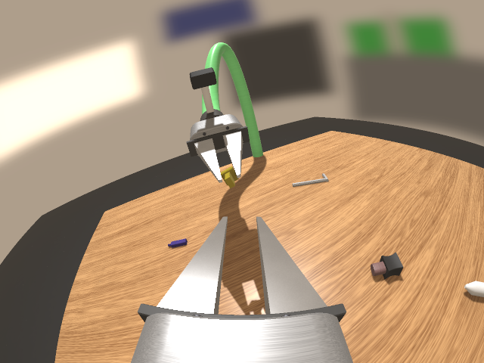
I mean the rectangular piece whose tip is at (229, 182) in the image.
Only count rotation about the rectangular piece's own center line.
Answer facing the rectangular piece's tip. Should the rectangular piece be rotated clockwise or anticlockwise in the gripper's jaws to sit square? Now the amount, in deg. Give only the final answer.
clockwise, 16°
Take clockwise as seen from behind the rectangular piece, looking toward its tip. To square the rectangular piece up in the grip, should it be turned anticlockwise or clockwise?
anticlockwise
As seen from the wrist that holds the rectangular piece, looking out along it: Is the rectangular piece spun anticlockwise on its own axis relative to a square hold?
no
